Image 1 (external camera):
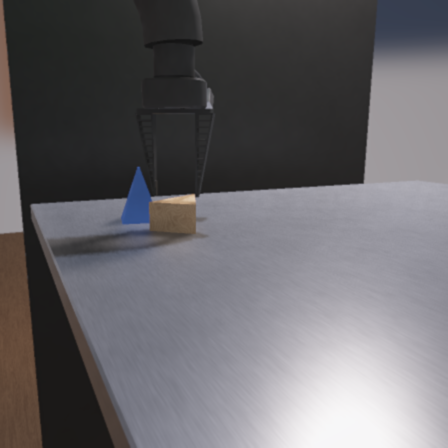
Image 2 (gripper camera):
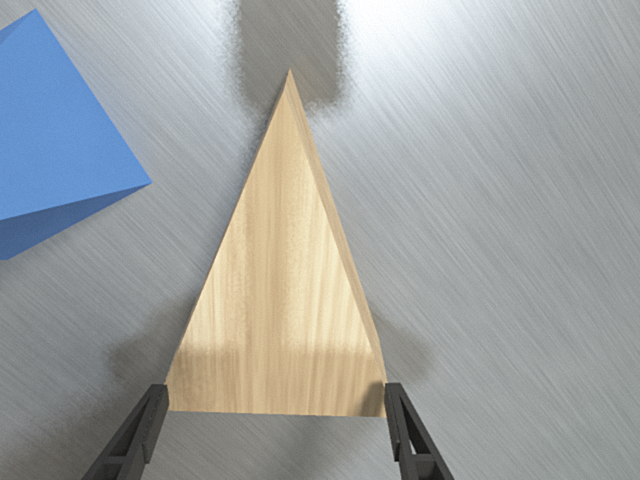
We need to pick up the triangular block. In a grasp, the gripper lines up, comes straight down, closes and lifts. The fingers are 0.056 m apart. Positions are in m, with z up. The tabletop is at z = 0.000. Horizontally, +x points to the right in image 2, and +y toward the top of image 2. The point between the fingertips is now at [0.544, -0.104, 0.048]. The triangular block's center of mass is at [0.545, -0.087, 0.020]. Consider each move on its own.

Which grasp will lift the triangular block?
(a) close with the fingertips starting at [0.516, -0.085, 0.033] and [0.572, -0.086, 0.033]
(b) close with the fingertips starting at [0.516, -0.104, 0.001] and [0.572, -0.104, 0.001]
(a)
